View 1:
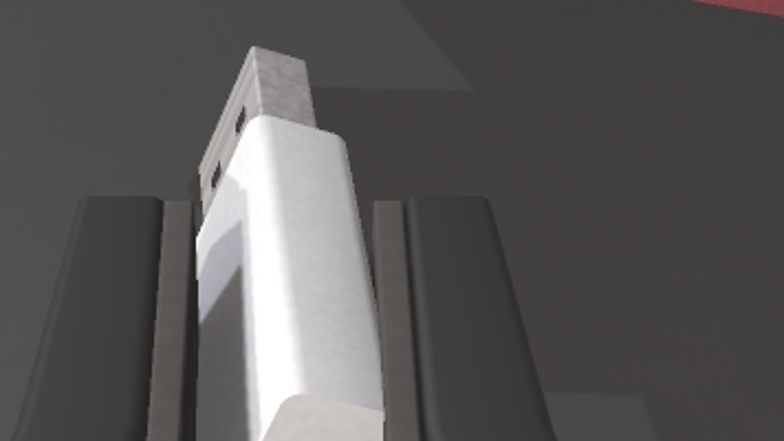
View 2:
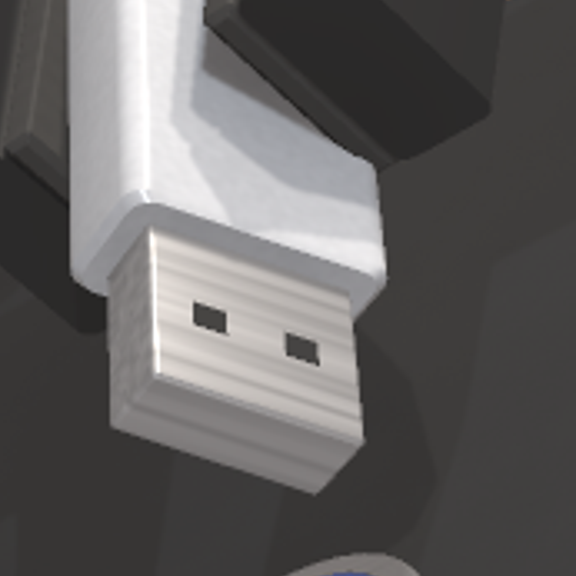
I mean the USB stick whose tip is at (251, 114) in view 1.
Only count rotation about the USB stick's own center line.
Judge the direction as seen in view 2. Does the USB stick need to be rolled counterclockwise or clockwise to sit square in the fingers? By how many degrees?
clockwise, 21°
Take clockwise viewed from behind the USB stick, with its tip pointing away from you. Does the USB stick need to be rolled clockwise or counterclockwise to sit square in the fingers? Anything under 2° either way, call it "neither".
counterclockwise
